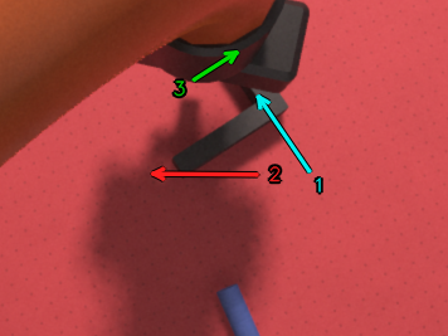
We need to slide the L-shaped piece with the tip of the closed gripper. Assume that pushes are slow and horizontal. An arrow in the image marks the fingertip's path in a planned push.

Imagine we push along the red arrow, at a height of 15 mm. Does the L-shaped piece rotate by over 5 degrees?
Yes
